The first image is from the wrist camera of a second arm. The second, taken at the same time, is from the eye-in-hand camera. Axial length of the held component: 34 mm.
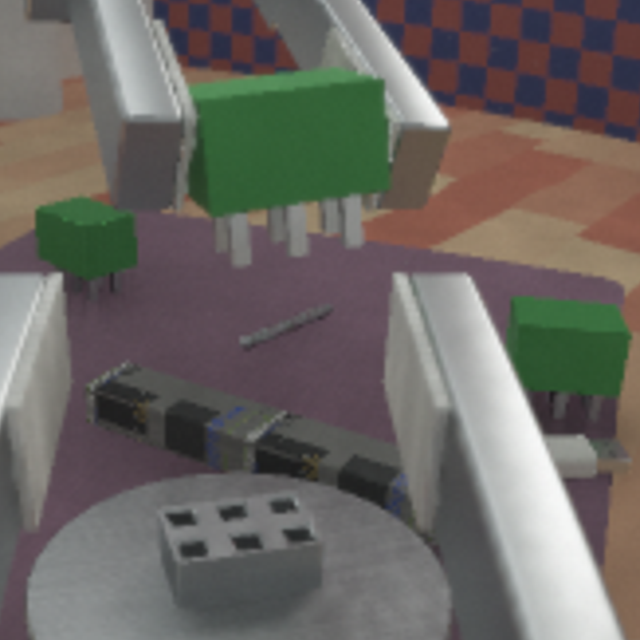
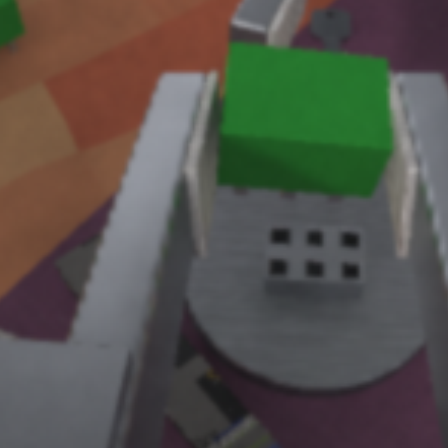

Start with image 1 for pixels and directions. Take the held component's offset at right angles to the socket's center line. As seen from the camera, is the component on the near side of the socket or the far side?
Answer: far
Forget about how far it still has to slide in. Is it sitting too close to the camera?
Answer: No
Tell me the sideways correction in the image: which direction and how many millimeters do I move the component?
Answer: Left, 8 mm
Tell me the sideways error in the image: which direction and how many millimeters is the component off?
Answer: Right, 8 mm
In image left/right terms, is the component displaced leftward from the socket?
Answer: No
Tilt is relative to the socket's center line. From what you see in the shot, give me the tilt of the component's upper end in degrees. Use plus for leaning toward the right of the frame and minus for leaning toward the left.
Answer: -6°
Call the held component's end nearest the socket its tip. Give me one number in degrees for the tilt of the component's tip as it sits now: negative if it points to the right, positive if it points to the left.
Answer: -6°
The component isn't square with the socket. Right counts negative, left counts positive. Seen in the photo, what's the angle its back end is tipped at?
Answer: 6°
